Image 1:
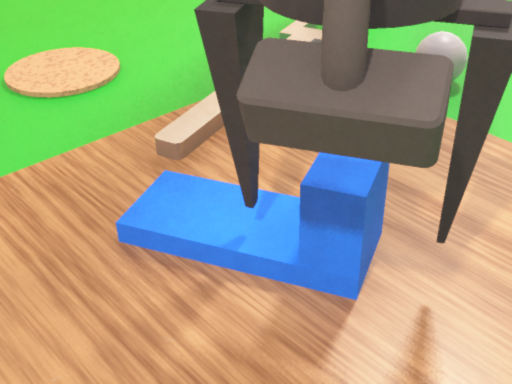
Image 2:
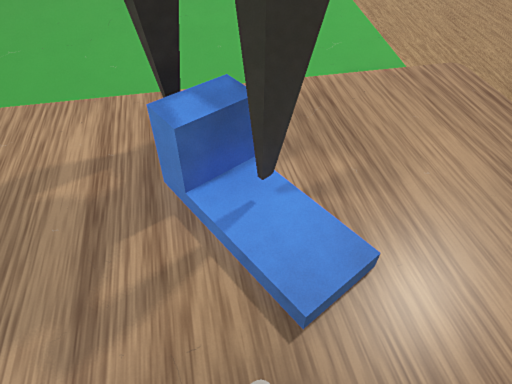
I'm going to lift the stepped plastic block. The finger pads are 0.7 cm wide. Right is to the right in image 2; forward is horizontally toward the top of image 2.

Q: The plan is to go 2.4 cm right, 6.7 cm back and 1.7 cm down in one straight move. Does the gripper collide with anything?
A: Yes
